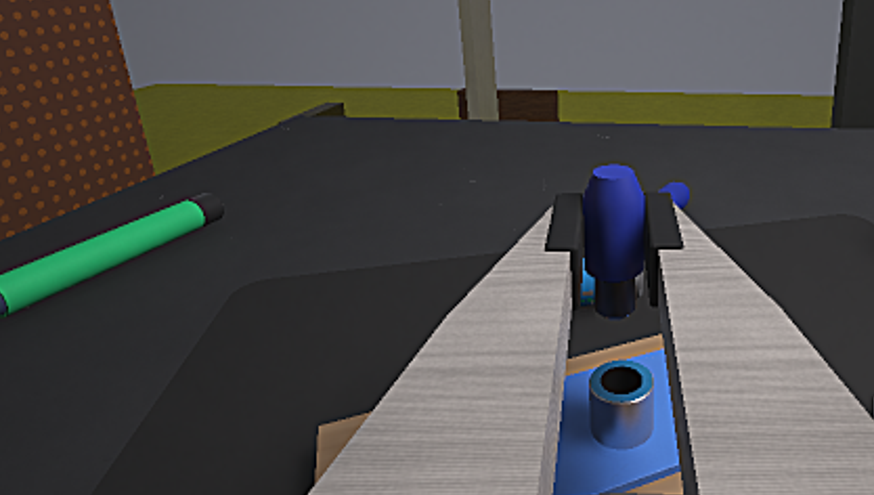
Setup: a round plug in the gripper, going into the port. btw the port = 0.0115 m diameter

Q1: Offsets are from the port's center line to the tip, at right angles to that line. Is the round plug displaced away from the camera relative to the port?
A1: Yes
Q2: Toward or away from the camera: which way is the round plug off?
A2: Away from the camera
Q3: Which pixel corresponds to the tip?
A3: (615, 311)
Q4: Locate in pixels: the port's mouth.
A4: (621, 380)
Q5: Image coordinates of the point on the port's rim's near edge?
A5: (621, 394)
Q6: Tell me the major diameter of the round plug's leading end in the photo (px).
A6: 29 px
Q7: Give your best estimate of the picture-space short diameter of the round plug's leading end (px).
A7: 16 px
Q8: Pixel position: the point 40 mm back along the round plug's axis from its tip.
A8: (613, 176)
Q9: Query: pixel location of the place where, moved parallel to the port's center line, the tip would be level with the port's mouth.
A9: (615, 359)
